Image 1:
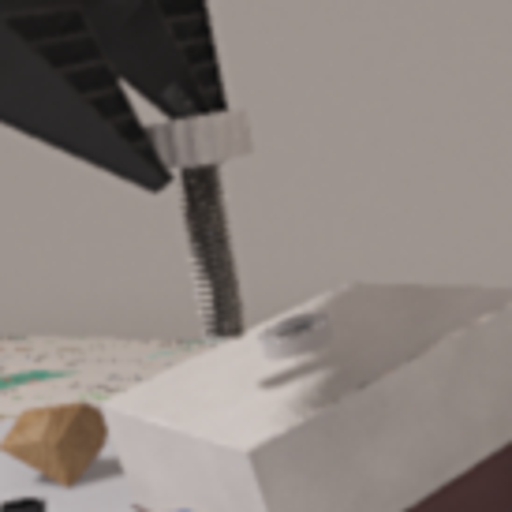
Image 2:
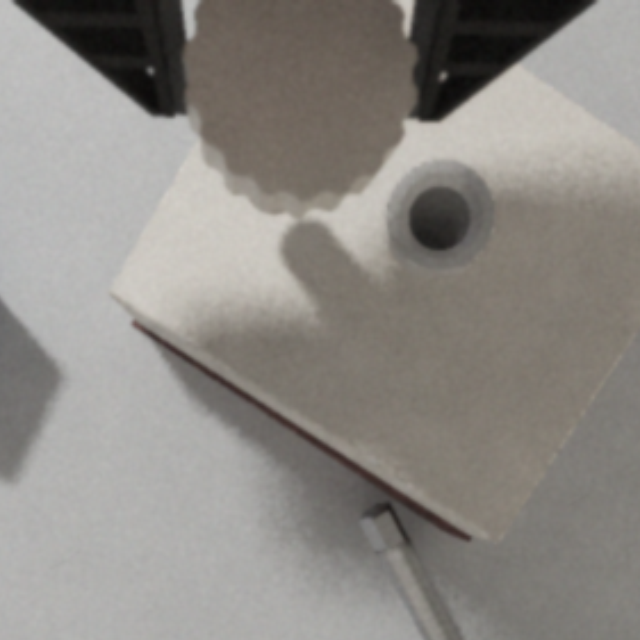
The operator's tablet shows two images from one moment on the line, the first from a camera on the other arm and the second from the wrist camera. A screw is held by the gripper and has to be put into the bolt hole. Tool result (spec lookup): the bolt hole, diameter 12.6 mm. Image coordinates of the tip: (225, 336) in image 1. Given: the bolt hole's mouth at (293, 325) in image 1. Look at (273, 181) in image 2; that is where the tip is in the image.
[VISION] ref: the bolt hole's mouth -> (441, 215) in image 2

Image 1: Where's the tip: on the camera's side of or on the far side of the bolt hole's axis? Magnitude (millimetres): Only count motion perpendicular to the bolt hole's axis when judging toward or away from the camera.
28 mm to the camera's side
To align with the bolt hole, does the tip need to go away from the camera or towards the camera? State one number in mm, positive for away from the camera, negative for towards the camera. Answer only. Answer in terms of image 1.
28
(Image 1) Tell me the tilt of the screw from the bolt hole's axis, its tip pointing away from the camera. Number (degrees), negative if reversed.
-2
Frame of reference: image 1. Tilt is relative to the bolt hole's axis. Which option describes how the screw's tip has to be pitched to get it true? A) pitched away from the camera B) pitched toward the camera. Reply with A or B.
A
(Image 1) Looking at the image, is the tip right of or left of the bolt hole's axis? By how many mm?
18 mm left
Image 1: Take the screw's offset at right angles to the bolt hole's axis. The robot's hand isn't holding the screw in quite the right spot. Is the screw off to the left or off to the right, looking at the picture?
It's off to the left.
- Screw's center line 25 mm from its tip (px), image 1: (209, 241)
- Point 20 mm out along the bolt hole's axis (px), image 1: (272, 260)
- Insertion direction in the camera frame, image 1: [0.31, 0.93, 0.20]
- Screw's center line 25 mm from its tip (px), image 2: (283, 144)
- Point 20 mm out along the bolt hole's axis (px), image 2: (460, 179)
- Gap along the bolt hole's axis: 10 mm
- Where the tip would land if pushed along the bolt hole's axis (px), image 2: (274, 199)
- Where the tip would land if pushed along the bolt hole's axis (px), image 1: (237, 372)
